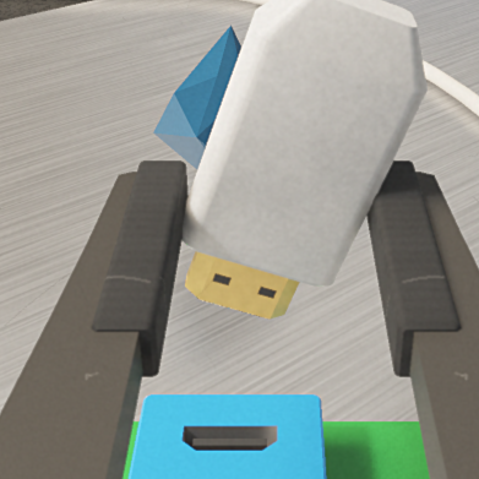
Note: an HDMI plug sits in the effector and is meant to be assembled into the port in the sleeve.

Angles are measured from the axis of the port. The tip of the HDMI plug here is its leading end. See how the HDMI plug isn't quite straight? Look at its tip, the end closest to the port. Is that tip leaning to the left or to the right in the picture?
Left

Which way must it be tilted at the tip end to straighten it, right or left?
right

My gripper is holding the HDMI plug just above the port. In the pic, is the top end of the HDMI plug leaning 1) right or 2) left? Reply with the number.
1

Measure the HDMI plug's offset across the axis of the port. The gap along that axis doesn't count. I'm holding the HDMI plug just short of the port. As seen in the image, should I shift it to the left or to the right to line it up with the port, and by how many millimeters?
To the left, 1.4 mm

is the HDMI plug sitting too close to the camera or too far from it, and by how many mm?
too close to the camera, 1.1 mm

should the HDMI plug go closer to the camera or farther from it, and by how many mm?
farther from the camera, 1.1 mm

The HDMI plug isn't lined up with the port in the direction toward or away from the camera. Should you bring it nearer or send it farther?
Farther
